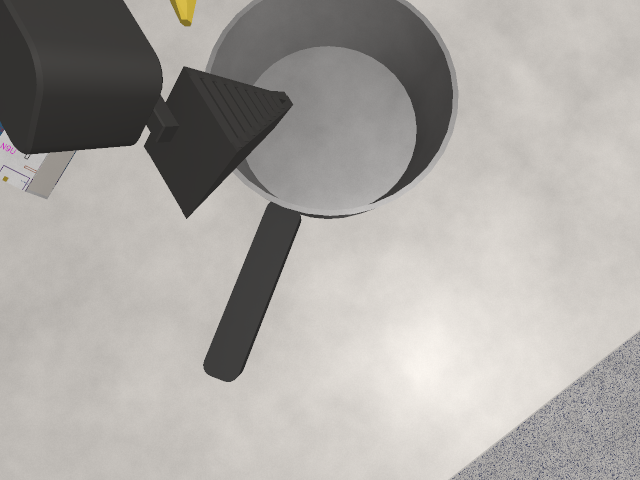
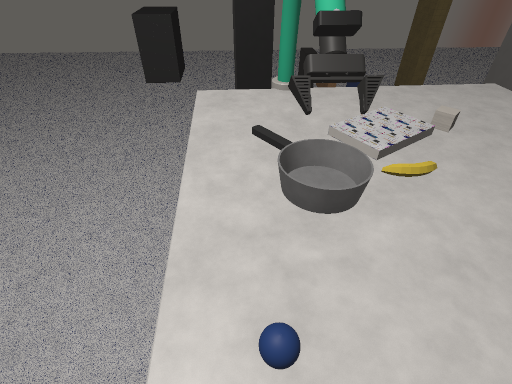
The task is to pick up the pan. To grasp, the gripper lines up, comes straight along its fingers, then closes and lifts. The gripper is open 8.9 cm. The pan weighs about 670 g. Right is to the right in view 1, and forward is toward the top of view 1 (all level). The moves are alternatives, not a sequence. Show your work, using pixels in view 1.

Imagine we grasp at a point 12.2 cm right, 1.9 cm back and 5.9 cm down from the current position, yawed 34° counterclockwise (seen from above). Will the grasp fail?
Open fingertips: (381, 95) and (518, 151)
Their height above the table: 6.7 cm
Way in: clear.
Between the pads: nothing. They close 0.5 cm short of it.
Answer: Yes

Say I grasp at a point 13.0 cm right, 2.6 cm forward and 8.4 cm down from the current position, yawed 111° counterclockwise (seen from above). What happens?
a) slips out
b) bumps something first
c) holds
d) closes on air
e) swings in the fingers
Open fingertips: (406, 126) and (479, 30)
Their height above the table: 4.2 cm
Way in: a finger hits the pan at (445, 142).
Answer: b
